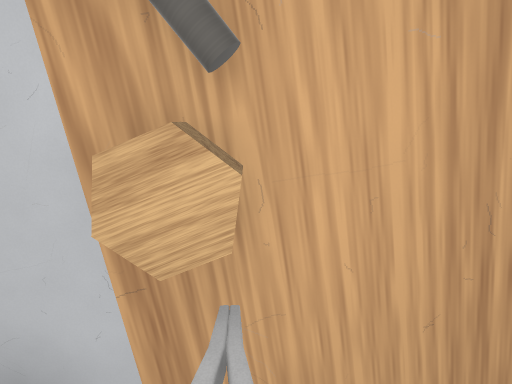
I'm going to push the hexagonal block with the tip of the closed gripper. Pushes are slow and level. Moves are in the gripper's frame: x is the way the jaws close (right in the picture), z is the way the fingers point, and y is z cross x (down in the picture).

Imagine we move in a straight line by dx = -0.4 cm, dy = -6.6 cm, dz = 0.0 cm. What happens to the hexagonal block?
It slides, and turns counterclockwise by about 45° (seen from above).
